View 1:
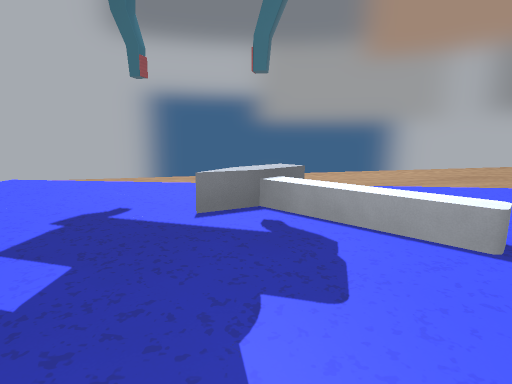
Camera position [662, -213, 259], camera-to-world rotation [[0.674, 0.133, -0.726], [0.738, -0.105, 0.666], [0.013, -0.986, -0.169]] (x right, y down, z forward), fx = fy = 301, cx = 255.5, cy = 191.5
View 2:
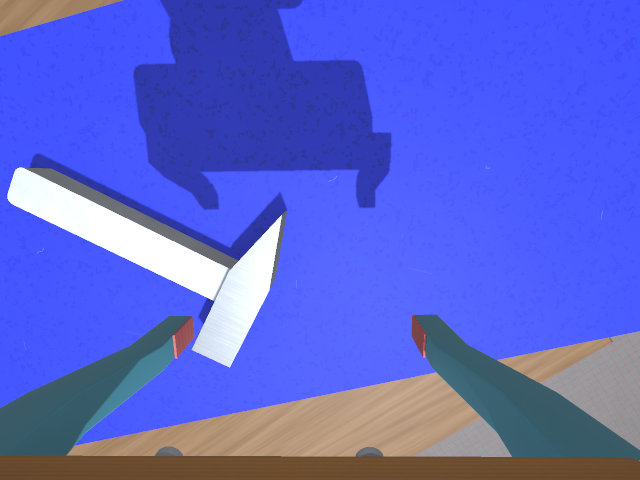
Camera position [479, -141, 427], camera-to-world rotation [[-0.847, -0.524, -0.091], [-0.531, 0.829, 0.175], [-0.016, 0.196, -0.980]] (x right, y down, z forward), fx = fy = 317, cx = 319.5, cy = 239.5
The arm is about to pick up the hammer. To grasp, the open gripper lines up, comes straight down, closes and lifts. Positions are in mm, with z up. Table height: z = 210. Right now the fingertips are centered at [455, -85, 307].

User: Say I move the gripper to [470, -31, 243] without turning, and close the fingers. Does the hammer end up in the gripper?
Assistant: No.
